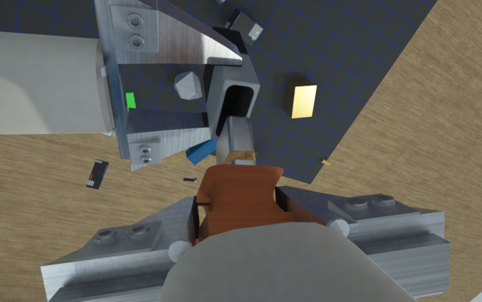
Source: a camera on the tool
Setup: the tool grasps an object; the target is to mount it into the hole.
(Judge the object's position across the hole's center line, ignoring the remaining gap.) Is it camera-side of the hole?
No.

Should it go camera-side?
Yes.

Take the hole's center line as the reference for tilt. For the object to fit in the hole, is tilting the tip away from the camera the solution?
Yes

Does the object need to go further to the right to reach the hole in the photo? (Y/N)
Y

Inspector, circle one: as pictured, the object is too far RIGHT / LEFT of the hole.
Left

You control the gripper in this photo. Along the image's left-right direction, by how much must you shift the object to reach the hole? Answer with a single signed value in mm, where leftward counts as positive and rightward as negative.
-3.0 mm

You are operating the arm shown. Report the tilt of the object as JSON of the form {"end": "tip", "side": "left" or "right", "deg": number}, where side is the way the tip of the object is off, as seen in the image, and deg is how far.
{"end": "tip", "side": "right", "deg": 6}

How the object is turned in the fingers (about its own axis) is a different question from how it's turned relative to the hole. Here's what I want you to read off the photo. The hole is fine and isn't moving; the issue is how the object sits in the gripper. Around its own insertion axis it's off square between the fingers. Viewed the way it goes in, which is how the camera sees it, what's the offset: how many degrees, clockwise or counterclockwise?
13 degrees clockwise

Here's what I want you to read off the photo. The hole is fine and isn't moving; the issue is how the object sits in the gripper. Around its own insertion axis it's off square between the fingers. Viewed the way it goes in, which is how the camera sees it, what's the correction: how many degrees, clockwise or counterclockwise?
13 degrees counterclockwise
